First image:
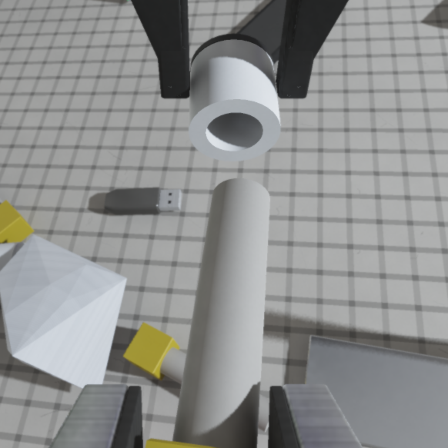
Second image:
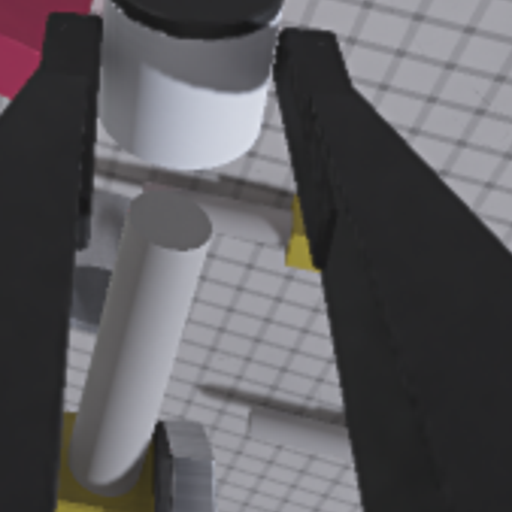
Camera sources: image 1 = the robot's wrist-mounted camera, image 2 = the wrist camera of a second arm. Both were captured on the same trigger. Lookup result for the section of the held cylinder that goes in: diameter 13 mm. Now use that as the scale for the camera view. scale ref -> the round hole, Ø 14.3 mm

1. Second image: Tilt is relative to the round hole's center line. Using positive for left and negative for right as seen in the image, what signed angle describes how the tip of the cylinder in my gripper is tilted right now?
-6°
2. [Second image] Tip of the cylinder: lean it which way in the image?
Left
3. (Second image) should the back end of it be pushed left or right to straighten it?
right
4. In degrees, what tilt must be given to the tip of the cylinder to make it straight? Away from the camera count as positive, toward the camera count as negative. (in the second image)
-9°
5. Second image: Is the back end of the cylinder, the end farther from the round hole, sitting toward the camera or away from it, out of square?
Toward the camera
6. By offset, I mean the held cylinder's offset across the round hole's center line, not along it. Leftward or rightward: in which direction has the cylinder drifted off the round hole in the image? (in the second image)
Rightward
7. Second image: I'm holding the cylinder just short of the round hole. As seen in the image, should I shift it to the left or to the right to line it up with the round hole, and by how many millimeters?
To the left, 0.8 mm
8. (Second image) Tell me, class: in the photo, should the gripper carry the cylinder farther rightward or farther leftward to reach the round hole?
It should carry it farther leftward.
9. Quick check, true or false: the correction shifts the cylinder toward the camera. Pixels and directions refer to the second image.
False
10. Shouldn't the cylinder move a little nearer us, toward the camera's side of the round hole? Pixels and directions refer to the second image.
No
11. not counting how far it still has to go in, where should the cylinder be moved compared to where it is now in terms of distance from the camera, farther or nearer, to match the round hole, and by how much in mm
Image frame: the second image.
farther, 1.4 mm
